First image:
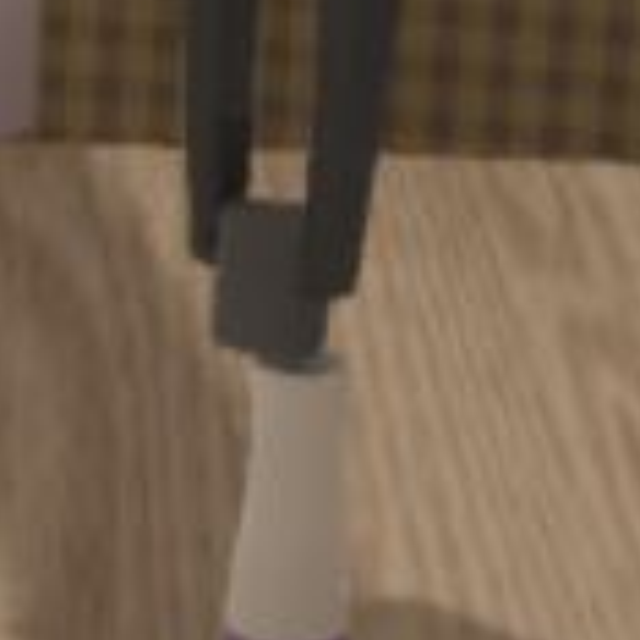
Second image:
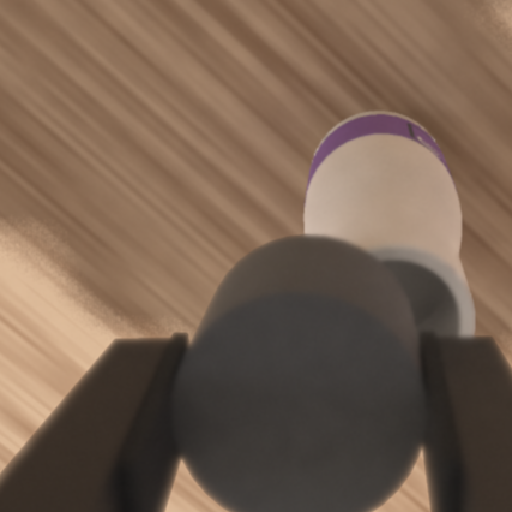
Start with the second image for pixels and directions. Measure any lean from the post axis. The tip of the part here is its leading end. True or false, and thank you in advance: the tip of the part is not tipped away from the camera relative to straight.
False
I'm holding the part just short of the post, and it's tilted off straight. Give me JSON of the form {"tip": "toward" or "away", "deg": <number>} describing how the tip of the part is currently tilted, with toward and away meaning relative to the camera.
{"tip": "away", "deg": 3}
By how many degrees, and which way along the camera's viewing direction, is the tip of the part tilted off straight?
3° away from the camera
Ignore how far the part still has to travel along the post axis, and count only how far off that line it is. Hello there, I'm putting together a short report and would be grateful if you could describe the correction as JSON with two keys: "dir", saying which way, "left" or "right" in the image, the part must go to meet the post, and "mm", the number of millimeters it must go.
{"dir": "right", "mm": 8}
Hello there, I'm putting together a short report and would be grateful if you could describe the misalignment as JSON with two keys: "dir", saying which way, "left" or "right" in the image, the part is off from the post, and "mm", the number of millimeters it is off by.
{"dir": "left", "mm": 8}
